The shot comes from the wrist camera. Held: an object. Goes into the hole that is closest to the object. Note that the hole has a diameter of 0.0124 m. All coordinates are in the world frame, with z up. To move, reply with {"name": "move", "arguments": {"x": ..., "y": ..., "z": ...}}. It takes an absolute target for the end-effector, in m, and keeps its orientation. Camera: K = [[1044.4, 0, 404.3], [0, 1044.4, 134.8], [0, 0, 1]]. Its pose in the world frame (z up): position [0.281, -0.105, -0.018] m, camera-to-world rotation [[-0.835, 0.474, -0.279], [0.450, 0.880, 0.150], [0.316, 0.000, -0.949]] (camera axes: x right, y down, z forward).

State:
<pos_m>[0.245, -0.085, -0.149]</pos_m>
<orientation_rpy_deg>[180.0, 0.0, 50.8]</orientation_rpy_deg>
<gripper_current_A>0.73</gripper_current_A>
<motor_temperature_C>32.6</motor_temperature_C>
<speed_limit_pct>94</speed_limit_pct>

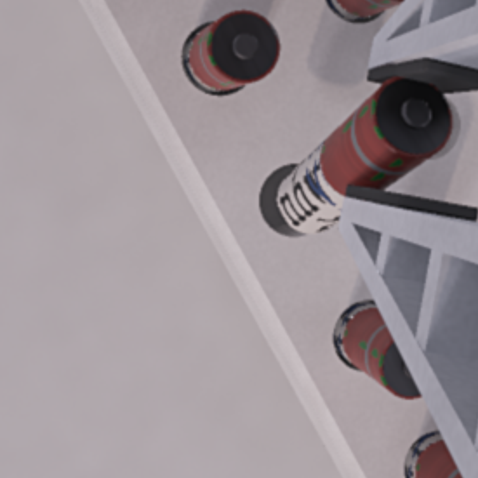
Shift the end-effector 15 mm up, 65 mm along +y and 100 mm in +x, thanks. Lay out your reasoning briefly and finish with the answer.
Now at [0.245, -0.085, -0.149]
Move by [0.100, 0.065, 0.015]
x: 0.245 + 0.100 = 0.345
y: -0.085 + 0.065 = -0.020
z: -0.149 + 0.015 = -0.134
Answer: {"name": "move", "arguments": {"x": 0.345, "y": -0.020, "z": -0.134}}

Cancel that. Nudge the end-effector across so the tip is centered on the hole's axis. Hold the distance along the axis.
{"name": "move", "arguments": {"x": 0.245, "y": -0.084, "z": -0.149}}
